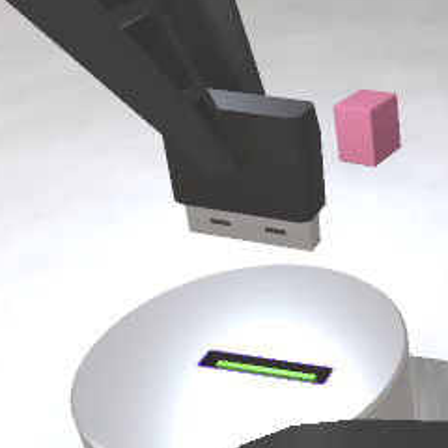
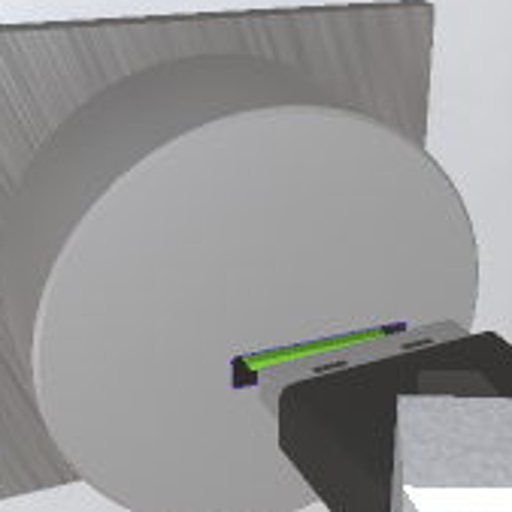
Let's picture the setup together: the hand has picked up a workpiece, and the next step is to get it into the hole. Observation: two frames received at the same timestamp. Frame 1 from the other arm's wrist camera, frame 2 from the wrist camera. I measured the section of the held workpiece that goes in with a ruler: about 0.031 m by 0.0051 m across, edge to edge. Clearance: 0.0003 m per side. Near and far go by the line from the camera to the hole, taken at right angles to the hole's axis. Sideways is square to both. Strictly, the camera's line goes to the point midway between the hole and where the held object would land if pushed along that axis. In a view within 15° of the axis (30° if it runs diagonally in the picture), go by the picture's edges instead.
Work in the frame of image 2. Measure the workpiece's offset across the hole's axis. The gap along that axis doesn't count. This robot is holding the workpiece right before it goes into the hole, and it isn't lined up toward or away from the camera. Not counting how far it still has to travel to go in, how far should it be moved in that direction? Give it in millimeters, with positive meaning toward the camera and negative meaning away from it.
-15.8 mm
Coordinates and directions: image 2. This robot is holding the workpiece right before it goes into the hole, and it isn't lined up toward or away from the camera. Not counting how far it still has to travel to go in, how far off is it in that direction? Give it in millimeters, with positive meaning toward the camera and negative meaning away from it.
+15.8 mm
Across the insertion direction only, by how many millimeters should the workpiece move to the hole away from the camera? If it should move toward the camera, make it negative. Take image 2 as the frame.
+15.8 mm
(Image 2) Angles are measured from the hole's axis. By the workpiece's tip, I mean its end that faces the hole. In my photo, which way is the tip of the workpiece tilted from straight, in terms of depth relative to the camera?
Toward the camera
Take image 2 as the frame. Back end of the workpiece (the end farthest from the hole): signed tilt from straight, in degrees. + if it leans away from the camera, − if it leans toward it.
2.1°
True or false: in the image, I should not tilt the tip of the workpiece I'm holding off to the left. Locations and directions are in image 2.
True
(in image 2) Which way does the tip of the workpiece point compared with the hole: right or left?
Left
